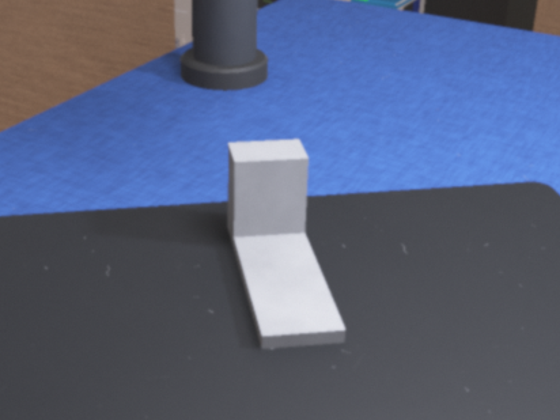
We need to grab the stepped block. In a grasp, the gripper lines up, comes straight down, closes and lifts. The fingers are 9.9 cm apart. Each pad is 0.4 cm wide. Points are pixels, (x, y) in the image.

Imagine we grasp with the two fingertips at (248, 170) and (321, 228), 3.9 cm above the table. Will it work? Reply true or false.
true
